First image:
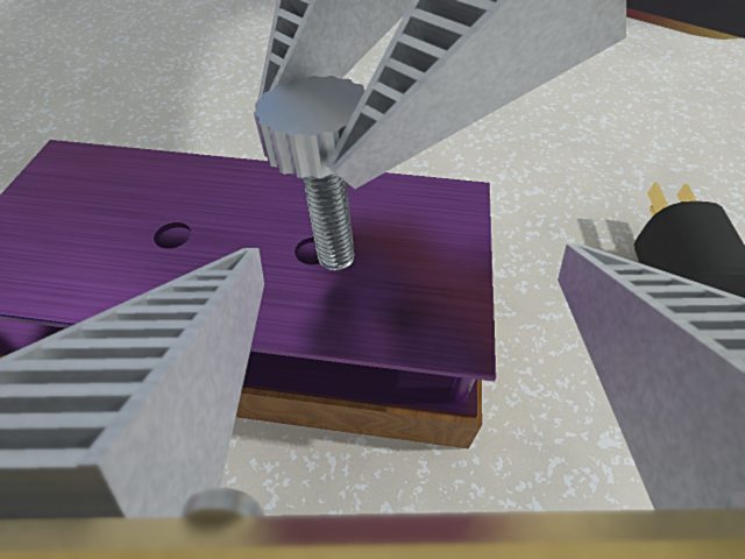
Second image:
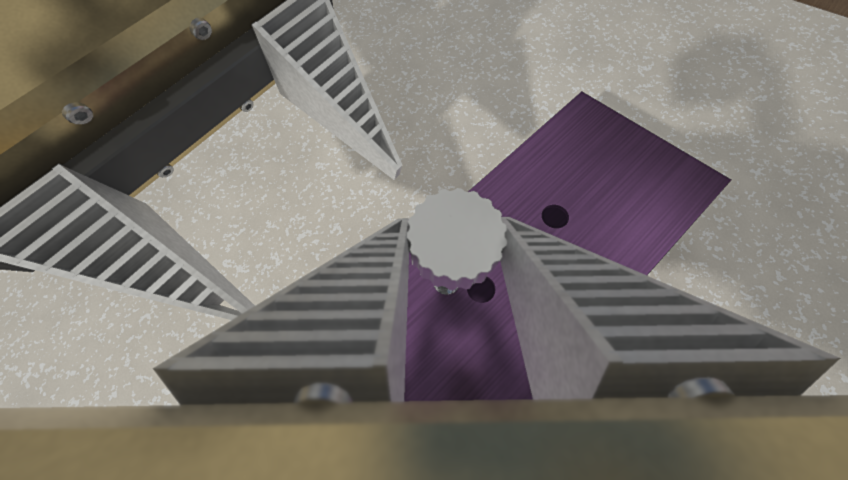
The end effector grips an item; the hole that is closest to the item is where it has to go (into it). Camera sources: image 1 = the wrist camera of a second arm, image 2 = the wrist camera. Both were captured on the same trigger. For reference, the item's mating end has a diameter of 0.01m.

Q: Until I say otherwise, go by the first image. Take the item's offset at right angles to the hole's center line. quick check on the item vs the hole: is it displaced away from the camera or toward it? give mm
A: toward the camera, 11.6 mm
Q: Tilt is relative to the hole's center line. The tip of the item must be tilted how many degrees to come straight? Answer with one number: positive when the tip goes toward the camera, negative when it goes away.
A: -4°
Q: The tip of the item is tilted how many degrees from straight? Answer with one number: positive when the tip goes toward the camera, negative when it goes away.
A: +4°
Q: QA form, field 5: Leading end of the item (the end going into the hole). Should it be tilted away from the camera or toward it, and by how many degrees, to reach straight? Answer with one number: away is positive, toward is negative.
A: 4°
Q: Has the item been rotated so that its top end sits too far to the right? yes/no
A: no
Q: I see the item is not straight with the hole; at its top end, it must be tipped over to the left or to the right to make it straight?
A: It must be tipped to the right.
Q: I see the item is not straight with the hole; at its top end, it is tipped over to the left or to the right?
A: It is tipped to the left.
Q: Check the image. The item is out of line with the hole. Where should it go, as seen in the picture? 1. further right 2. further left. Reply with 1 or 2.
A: 2
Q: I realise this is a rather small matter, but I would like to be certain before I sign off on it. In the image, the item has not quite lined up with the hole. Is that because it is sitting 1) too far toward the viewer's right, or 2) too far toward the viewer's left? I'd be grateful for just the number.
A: 1
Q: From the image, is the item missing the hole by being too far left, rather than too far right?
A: No
